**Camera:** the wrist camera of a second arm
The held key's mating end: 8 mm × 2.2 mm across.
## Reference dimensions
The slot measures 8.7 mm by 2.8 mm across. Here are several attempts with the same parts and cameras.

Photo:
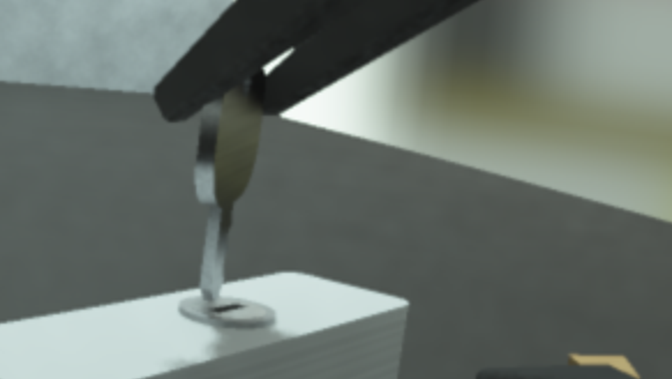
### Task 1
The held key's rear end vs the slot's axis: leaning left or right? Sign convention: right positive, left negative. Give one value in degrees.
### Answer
1.0
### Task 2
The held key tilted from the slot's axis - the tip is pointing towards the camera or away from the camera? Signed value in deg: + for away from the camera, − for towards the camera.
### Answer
4.2
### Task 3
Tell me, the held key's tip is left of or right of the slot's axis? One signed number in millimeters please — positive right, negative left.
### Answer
-3.3
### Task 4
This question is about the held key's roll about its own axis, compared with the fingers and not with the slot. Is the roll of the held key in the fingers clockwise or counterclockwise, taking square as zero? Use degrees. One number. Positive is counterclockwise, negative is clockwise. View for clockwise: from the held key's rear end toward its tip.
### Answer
20.1
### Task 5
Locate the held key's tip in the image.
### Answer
(210, 299)
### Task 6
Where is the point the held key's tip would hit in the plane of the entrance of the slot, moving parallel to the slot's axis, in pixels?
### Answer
(210, 303)
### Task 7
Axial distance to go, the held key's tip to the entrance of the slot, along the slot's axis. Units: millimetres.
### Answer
0.8 mm

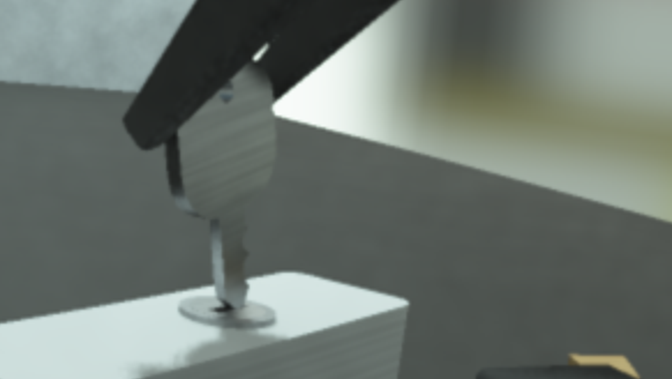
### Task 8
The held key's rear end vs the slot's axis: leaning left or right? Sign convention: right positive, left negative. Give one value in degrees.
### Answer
-10.0
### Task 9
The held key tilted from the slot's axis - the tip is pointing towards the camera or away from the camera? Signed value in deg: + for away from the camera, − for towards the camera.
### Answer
9.0
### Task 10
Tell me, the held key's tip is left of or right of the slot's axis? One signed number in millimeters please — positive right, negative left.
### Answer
1.3
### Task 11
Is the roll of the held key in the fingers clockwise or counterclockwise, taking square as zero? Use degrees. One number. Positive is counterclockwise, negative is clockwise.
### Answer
0.0
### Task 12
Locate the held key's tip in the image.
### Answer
(235, 306)
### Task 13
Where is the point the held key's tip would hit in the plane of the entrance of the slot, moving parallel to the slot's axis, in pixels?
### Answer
(235, 308)
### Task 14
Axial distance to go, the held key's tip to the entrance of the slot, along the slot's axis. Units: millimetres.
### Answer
0.5 mm

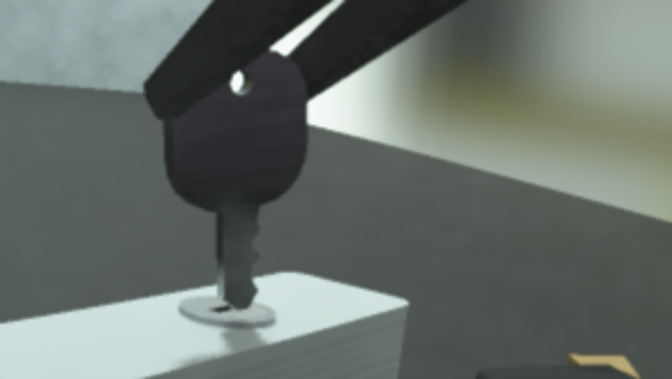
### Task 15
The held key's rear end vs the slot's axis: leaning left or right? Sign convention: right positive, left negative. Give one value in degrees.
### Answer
-6.8
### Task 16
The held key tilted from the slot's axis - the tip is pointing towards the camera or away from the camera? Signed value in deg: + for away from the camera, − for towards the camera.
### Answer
7.1
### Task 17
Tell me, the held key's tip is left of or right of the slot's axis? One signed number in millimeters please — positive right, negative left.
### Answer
2.2
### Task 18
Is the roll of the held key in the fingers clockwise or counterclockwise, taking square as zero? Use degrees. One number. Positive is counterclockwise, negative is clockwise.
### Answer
-19.5
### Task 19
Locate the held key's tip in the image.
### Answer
(240, 308)
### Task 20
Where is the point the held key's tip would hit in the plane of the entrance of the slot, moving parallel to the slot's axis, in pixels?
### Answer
(238, 319)
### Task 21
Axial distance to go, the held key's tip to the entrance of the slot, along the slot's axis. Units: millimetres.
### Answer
2.1 mm

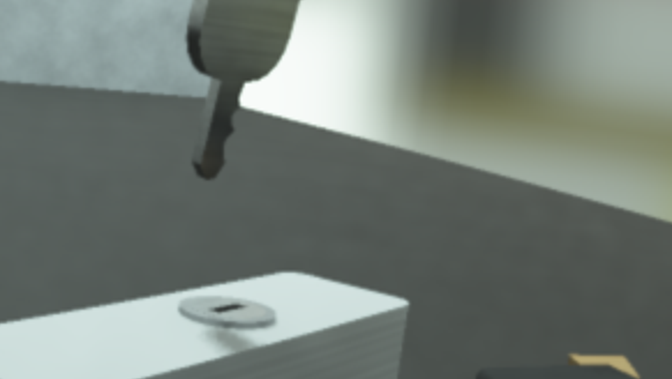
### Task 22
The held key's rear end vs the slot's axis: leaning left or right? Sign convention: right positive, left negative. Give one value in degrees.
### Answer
7.5
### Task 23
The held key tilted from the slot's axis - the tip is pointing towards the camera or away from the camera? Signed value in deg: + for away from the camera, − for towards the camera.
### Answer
5.4
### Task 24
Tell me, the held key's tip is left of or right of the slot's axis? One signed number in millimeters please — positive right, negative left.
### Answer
-6.5
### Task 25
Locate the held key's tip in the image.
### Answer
(205, 177)
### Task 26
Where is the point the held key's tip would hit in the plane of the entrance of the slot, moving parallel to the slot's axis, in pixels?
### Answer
(193, 298)
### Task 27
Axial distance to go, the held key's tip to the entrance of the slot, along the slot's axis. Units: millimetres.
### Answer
22.7 mm
